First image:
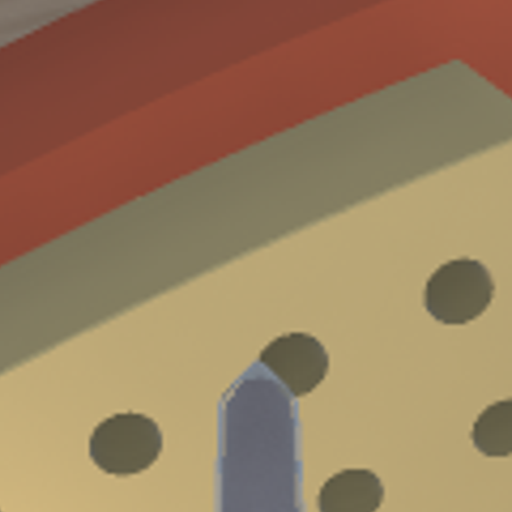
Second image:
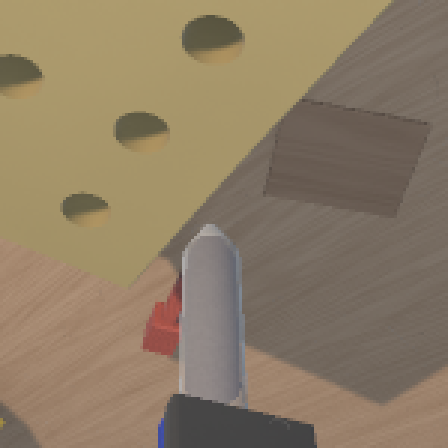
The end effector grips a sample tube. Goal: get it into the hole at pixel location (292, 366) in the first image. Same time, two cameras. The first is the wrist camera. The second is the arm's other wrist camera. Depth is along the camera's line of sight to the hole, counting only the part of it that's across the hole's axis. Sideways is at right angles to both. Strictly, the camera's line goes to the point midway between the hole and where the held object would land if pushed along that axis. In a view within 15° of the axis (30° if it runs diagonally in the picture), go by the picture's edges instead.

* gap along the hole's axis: 20.4 mm
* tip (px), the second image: (210, 228)
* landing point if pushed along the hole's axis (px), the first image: (224, 298)

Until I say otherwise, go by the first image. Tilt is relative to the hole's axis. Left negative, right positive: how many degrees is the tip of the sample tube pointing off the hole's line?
14°
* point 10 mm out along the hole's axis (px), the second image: (134, 169)

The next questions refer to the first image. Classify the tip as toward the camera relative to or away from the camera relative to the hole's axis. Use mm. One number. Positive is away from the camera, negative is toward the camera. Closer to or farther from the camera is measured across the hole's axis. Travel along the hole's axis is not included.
-14.7

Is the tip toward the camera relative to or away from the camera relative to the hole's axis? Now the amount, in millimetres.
toward, 14.7 mm
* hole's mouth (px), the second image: (142, 133)
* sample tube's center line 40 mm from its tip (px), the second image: (213, 391)
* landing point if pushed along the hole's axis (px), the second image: (221, 151)
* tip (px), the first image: (257, 369)
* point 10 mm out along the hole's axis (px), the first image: (310, 401)
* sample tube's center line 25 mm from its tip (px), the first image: (259, 502)

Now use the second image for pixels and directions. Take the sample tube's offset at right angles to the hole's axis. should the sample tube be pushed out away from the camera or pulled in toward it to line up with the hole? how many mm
pulled in toward the camera, 1.1 mm
